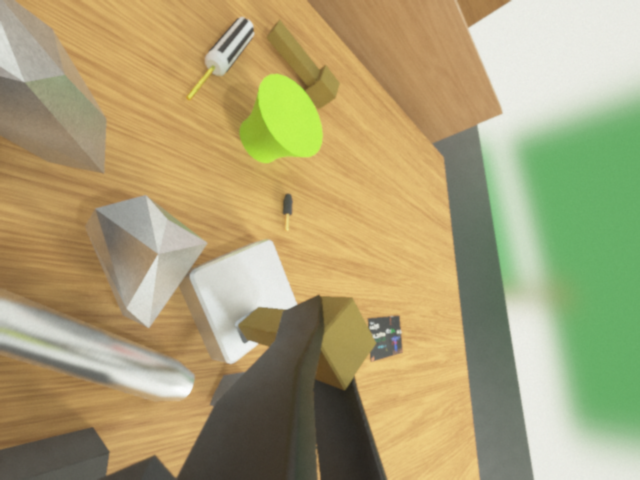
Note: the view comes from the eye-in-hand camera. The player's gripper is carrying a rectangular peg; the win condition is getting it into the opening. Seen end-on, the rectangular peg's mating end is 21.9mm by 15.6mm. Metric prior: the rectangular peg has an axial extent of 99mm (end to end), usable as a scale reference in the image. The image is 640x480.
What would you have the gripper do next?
Tilt the rectangular peg's rear end 4° toward the top of the picture and 5° further from the camera, pivoting on its leading end. Turn it 10° clockwise, as seen from its rear end. Shift the rectangular peg 1.5 mm toward the bottom of the picture and 1.6 mm further from the camera. Then slide it straight in.

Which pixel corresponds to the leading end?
(253, 323)

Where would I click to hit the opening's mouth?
(251, 325)

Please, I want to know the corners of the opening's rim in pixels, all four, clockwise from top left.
(233, 322), (259, 306), (268, 327), (243, 345)

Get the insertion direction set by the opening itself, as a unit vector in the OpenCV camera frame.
[-0.72, 0.18, 0.67]

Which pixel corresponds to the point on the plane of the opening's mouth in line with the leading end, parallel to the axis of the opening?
(250, 323)
